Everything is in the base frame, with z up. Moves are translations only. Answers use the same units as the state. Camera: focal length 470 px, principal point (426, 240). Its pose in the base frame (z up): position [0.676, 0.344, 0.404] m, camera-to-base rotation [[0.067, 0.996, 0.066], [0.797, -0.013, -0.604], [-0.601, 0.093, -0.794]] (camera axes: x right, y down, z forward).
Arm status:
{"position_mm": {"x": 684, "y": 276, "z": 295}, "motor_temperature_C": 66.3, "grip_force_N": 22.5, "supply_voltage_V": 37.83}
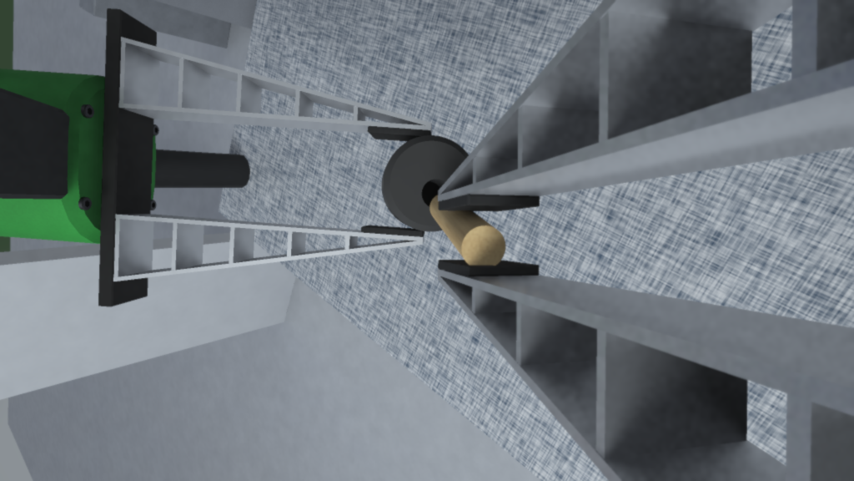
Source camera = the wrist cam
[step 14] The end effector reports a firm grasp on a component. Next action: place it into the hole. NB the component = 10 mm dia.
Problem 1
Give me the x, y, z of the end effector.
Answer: {"x": 684, "y": 276, "z": 295}
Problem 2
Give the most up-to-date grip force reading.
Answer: 22.5 N
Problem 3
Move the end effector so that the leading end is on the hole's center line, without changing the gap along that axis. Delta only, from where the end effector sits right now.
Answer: {"x": -5, "y": 0, "z": 0}
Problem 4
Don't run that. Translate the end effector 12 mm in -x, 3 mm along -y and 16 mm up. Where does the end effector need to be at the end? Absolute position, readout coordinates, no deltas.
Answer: {"x": 672, "y": 273, "z": 311}
